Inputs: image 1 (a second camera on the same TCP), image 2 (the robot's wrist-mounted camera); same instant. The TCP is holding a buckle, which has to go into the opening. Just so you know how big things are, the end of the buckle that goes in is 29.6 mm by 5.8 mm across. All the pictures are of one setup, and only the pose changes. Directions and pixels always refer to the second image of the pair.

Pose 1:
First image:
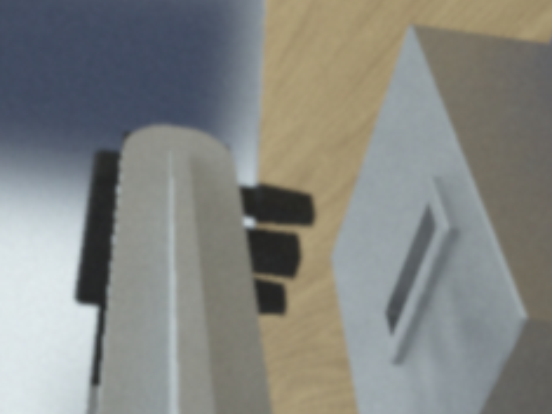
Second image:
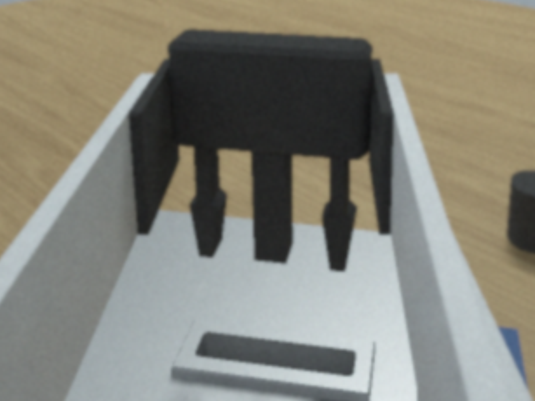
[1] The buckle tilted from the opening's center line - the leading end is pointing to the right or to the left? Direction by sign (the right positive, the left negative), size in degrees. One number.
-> 0
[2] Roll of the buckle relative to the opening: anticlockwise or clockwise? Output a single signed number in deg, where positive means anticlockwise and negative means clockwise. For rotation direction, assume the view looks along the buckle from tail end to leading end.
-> 0
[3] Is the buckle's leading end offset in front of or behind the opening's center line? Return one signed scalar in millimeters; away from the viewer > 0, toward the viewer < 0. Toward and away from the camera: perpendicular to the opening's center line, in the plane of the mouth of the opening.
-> 0.1
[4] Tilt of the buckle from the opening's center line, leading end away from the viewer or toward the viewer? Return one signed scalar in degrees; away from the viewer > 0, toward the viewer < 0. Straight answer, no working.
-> 0
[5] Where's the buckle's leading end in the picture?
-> (274,253)

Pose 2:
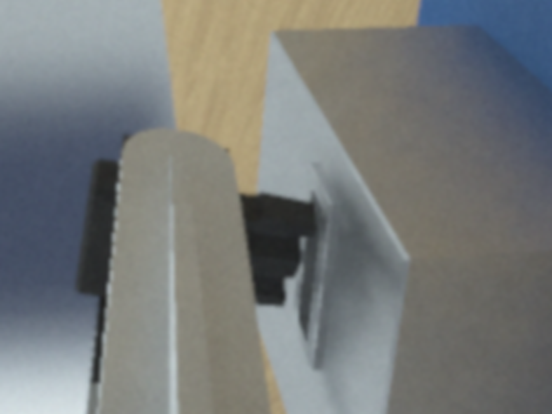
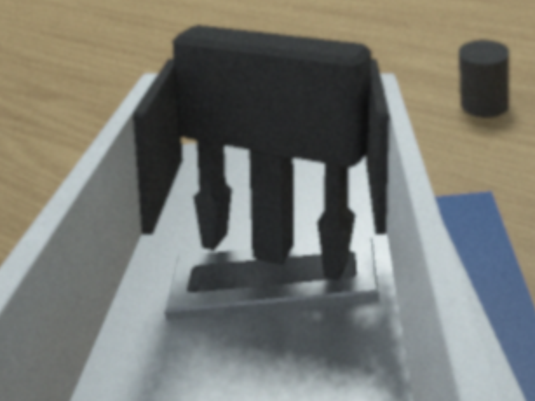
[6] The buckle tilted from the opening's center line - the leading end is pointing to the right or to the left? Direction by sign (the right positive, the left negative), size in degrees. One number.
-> -8
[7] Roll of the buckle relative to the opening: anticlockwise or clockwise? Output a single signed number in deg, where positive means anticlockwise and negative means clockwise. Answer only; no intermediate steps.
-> -20
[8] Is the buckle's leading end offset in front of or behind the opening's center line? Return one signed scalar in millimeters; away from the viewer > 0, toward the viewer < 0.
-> 2.5
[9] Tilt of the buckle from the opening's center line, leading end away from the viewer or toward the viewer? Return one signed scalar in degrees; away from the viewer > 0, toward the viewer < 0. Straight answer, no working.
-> -7
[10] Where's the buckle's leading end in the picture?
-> (273,253)

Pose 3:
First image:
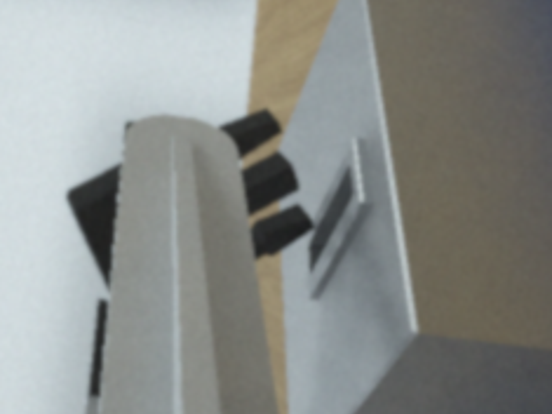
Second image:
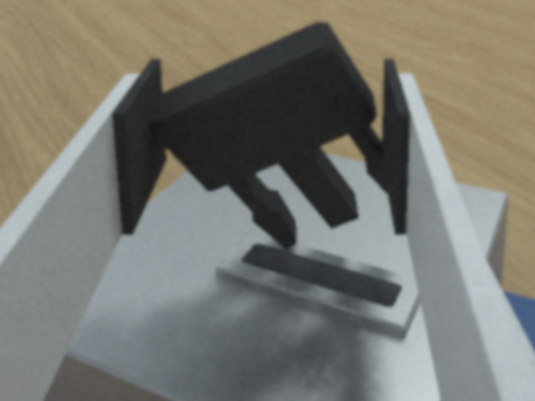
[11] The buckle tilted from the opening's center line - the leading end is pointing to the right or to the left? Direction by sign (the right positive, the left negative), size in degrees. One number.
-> 26
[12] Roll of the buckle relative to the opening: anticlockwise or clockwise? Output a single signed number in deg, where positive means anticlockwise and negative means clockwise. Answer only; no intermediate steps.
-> 24
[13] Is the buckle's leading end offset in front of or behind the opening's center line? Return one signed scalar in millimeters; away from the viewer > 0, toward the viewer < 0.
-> 8.4
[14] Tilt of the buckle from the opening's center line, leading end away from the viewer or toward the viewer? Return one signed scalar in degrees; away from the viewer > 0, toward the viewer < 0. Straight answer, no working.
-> 21
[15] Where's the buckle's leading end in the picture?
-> (344,212)

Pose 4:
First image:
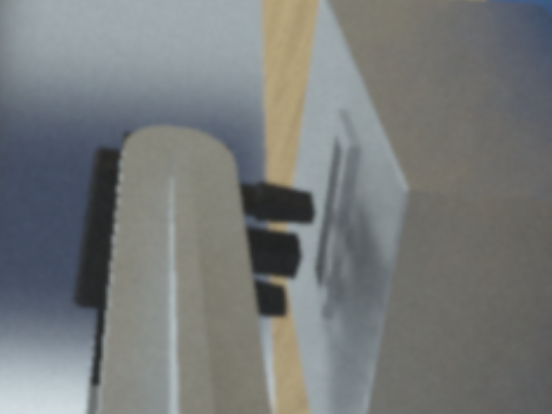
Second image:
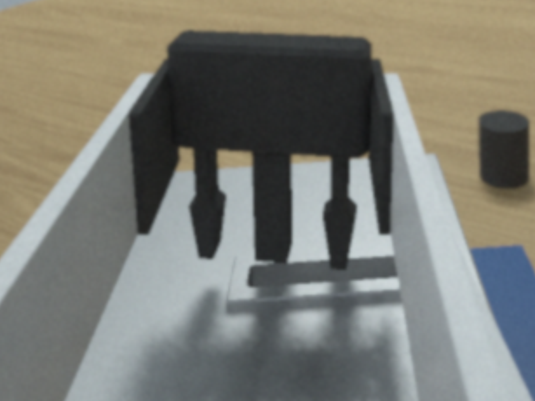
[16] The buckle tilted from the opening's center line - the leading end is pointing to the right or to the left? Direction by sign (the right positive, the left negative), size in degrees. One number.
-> -4
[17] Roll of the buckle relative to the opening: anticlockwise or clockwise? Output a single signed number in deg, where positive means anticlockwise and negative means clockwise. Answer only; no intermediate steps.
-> -7
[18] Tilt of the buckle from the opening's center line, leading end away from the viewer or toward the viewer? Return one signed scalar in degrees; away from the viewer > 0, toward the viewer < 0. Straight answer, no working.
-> 1
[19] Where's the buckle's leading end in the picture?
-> (274,253)
